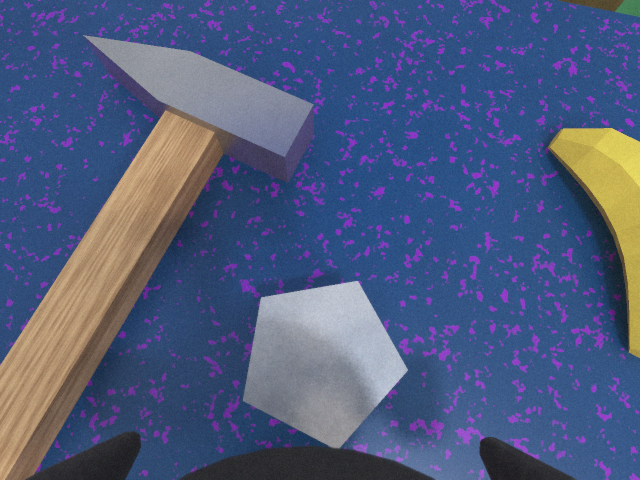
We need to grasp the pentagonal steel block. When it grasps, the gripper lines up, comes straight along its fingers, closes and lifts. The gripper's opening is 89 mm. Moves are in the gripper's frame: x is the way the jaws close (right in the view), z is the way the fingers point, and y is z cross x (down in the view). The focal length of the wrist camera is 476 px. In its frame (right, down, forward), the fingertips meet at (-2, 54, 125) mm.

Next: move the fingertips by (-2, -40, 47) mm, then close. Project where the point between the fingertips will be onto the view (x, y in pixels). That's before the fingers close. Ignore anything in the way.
(309, 258)

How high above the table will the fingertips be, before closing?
37 mm

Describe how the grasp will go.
The fingers miss it, and close on air.
